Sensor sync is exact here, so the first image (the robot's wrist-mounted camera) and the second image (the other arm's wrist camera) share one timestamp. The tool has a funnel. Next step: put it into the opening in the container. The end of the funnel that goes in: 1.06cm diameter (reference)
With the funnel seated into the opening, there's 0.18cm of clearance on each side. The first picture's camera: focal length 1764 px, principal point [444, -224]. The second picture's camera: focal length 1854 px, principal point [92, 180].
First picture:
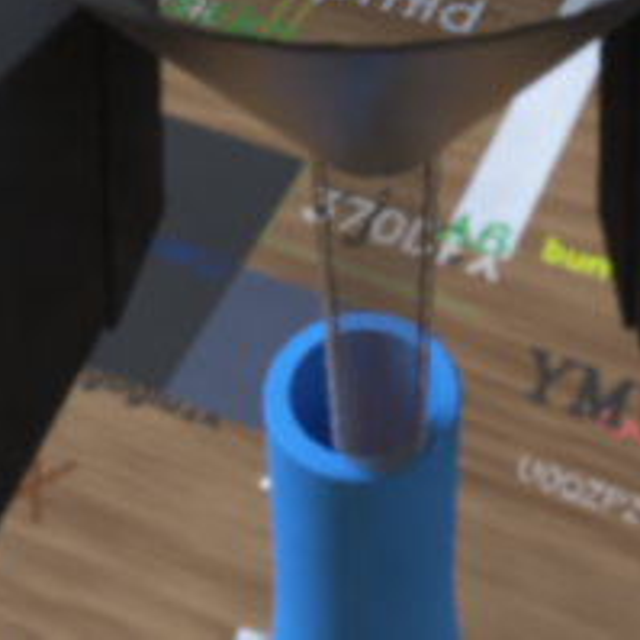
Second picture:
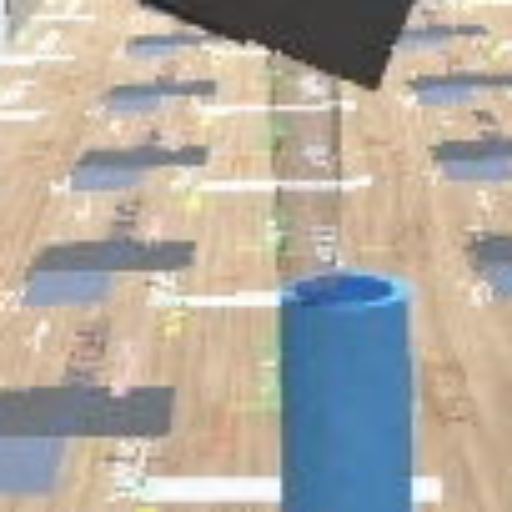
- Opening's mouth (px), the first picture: [363, 390]
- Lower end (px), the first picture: [379, 433]
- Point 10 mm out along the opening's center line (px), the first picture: [362, 321]
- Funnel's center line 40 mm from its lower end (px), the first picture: [375, 115]
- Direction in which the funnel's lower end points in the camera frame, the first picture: [-0.01, 0.83, 0.56]
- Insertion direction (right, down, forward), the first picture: [-0.02, 0.82, 0.57]
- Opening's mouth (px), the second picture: [343, 289]
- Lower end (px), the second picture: [308, 283]
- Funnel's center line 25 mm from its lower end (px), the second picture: [305, 107]
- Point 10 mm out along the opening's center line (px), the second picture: [342, 221]
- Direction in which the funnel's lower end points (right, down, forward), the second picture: [0.04, 0.97, 0.23]
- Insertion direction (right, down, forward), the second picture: [0.05, 0.97, 0.24]
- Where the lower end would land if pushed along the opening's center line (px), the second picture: [308, 298]
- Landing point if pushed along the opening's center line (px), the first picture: [379, 447]
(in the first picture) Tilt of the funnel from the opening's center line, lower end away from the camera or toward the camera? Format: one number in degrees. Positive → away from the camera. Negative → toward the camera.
0
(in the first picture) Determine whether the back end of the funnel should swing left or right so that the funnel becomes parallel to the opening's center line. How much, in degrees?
0°
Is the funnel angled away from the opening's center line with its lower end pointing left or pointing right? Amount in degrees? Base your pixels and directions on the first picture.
0°
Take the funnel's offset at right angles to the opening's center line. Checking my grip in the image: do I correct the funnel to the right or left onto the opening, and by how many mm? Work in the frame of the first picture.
Left, 2 mm
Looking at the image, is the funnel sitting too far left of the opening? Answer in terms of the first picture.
No
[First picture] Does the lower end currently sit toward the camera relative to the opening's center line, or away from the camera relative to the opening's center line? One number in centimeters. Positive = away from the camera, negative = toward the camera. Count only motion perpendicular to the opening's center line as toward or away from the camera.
-0.6
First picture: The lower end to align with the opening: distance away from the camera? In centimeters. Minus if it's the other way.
0.6
